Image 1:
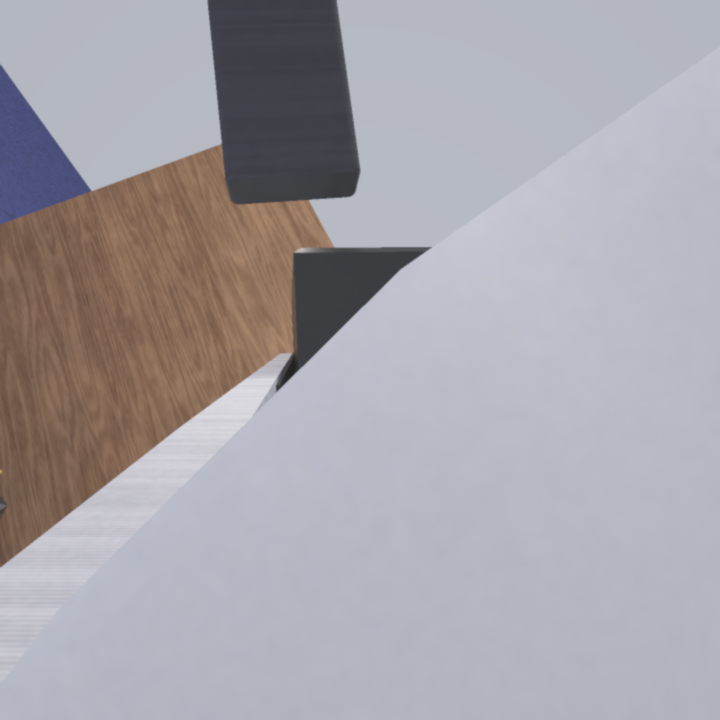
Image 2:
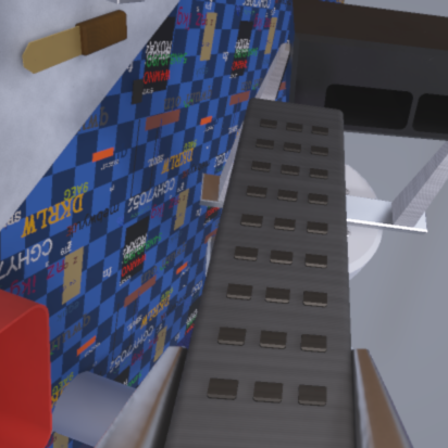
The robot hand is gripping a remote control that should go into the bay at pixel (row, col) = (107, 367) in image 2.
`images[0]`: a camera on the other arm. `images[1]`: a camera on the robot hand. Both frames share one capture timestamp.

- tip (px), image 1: (294, 188)
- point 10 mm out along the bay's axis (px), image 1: (411, 224)
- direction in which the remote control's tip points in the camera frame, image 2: [-0.03, -0.67, 0.74]
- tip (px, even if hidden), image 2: (294, 122)
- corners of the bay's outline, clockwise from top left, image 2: (327, 83), (414, 92), (405, 130), (322, 122)

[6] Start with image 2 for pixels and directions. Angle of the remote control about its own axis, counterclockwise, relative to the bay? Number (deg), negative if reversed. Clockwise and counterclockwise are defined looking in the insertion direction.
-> -1

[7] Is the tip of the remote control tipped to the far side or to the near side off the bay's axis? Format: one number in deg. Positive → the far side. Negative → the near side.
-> 0

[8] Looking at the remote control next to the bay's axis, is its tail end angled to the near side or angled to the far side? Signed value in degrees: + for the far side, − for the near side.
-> 0
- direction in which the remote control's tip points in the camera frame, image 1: [0.13, 0.98, -0.14]

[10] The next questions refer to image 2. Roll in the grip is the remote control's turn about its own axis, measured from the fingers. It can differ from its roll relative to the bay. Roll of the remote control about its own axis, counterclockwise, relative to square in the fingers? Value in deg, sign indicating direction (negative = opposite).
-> -6
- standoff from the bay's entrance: 19.8 mm
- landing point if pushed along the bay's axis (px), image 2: (293, 97)
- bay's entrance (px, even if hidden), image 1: (414, 263)
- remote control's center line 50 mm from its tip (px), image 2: (285, 211)
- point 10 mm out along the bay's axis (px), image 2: (371, 120)

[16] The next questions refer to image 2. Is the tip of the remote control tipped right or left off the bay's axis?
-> right

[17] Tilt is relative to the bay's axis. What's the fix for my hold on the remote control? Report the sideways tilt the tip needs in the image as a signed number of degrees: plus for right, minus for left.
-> -4°

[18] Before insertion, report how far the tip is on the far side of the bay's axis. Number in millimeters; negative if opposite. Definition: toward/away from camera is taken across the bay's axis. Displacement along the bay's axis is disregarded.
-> -9.0

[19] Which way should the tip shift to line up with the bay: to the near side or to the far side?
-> far side
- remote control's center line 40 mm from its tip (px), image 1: (276, 40)
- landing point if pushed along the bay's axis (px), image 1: (297, 266)

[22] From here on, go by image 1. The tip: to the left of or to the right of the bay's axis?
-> left

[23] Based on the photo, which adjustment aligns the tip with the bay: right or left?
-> right
